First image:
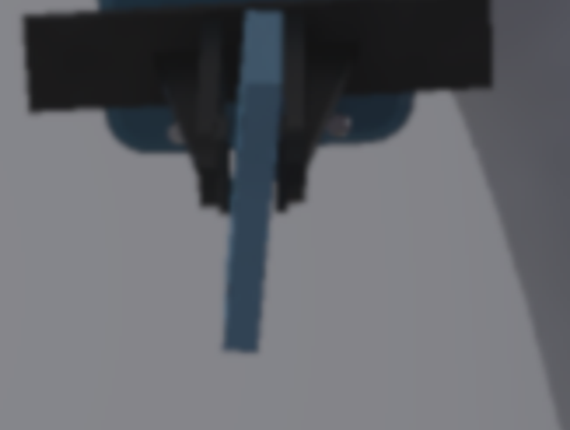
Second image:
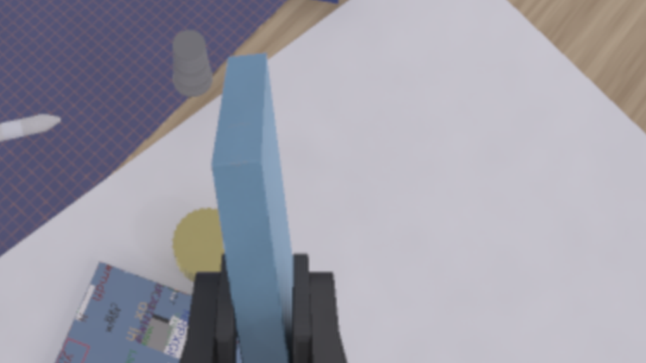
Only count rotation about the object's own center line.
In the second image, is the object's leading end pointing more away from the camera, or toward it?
Away
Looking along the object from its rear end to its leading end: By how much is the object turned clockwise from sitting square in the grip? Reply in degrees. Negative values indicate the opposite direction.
-7
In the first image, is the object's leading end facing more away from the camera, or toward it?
Toward
